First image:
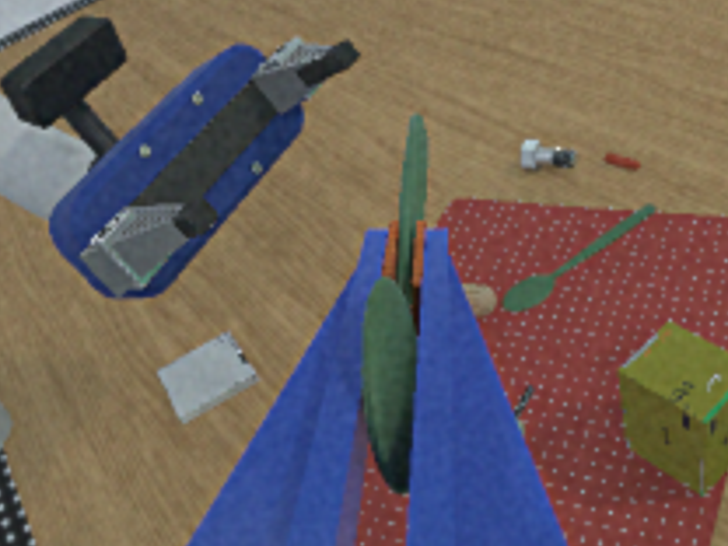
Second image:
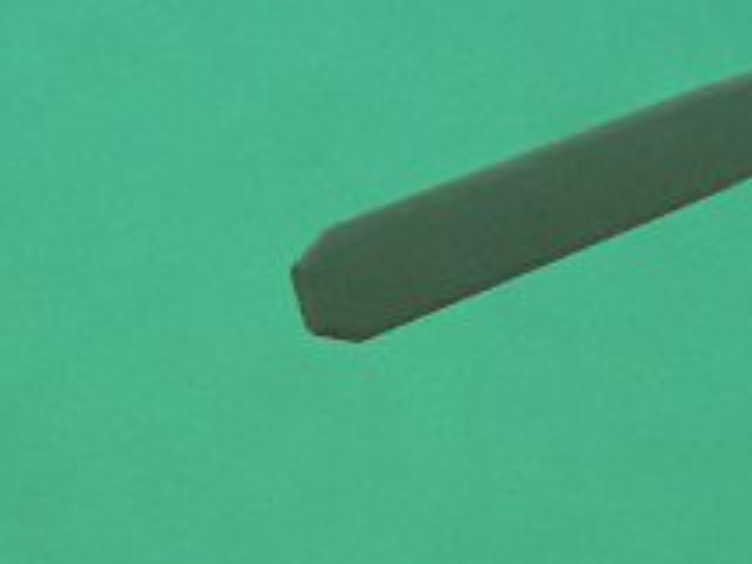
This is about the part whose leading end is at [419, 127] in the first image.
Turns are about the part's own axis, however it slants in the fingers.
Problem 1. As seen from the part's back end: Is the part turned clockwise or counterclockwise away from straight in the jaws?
counterclockwise
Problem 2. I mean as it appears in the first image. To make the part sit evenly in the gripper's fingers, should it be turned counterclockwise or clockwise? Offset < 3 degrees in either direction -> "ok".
clockwise
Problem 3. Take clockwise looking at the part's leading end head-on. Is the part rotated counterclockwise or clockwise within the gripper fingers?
clockwise
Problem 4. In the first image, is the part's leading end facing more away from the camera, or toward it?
away
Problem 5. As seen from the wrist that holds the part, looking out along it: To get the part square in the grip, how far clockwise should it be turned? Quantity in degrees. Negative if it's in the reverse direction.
13
